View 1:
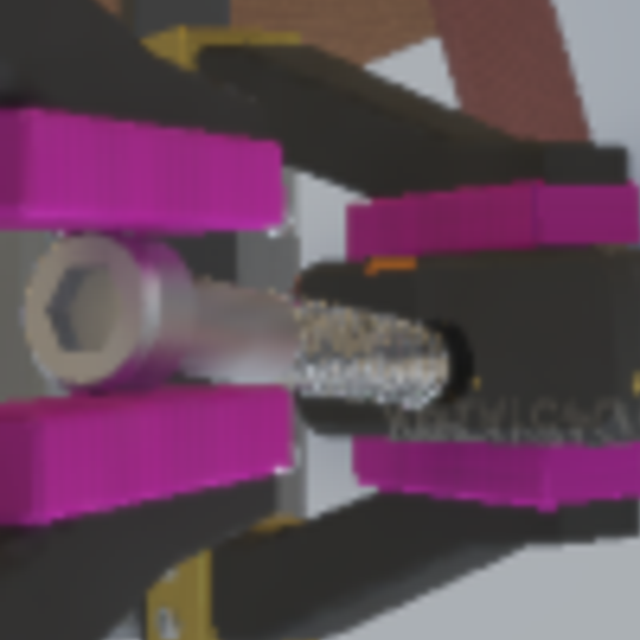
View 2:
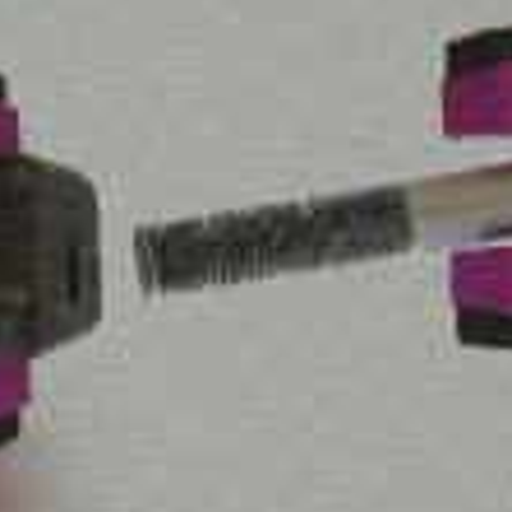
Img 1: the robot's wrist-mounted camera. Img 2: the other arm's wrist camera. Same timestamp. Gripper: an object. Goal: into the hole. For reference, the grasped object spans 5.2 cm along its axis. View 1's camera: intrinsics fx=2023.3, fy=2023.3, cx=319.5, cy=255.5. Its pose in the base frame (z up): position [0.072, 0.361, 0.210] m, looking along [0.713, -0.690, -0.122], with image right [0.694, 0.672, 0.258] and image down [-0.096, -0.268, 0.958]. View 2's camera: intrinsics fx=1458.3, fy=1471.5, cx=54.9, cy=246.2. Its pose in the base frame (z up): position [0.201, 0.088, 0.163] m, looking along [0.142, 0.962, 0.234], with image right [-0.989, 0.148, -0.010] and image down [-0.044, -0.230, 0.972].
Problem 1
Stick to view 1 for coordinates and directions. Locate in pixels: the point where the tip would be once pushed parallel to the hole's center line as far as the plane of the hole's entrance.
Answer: [461, 361]
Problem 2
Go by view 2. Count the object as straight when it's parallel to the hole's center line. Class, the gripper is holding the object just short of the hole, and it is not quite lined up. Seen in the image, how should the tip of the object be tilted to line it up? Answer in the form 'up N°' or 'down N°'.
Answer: up 7.2°
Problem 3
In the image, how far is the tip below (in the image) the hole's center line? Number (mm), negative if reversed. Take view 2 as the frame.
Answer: 0
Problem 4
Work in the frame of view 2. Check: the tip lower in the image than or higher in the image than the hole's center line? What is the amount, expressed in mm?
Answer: 0 mm
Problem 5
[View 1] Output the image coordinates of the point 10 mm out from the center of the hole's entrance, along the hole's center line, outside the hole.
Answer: [368, 367]
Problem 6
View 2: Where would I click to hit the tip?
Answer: [142, 263]
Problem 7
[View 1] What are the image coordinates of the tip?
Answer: [413, 364]
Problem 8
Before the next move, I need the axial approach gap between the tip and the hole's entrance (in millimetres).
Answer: 7
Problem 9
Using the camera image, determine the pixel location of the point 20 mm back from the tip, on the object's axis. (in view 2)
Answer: [329, 231]
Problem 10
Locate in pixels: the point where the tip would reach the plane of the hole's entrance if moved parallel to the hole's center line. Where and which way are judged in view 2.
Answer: [76, 266]
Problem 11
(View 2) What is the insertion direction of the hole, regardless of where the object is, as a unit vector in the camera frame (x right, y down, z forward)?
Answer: [-0.99, 0.04, 0.16]
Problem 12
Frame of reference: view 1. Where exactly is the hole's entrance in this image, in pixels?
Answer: [440, 362]
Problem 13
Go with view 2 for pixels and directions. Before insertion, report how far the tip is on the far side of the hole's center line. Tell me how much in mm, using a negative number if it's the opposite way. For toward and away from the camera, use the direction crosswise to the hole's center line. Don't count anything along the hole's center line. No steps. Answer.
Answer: 3
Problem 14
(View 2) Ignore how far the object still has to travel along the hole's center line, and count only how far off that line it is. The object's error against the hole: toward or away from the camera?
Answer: Away
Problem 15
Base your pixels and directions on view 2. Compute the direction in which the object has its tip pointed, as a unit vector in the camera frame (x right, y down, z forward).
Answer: [-0.98, 0.17, -0.11]
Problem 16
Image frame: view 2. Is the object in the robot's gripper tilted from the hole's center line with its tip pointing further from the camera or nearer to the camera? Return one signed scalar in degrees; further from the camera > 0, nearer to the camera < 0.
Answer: -15.6
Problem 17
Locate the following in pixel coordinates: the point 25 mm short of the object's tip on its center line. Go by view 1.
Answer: [275, 341]
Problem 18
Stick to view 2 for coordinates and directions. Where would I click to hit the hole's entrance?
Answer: [72, 267]
